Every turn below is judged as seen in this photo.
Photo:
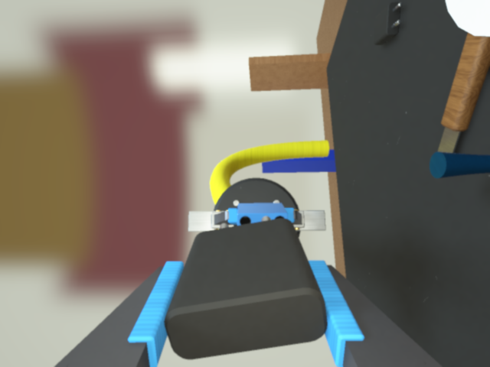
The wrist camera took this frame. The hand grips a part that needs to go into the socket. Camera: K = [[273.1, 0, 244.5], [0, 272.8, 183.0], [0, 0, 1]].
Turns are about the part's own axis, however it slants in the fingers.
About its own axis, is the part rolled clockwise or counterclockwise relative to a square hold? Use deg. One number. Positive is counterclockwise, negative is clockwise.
10

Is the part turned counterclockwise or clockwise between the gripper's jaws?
counterclockwise

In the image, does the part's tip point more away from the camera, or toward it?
away
